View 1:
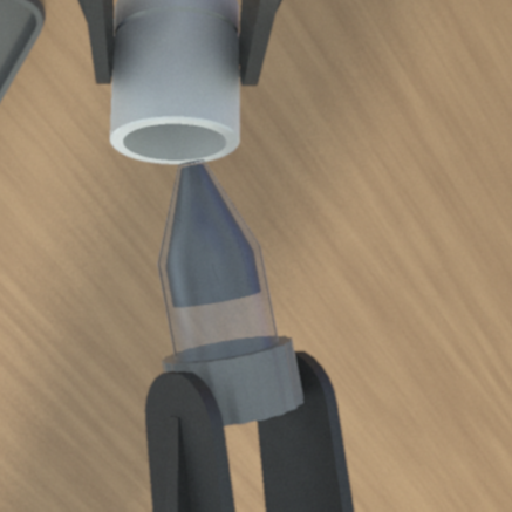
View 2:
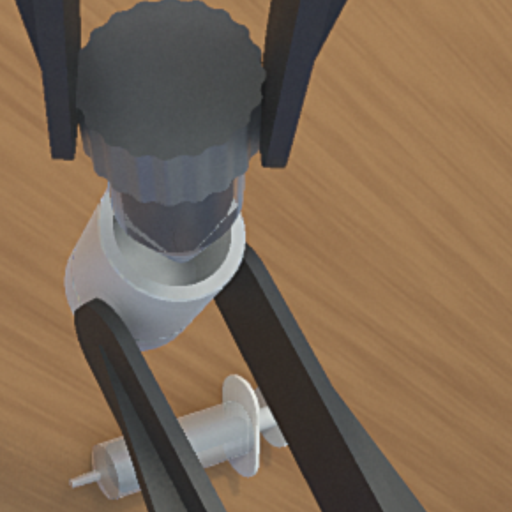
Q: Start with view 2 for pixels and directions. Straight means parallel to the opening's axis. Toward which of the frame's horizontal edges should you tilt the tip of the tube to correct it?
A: Toward the top edge
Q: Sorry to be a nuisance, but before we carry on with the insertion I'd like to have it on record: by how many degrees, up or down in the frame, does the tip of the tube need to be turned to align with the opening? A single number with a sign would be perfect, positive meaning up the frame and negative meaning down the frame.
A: +6°
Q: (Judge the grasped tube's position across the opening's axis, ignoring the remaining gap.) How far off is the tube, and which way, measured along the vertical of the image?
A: 6 mm toward the bottom
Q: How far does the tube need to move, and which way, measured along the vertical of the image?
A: 6 mm toward the top
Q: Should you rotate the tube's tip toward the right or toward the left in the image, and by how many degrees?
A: Toward the left, 17°
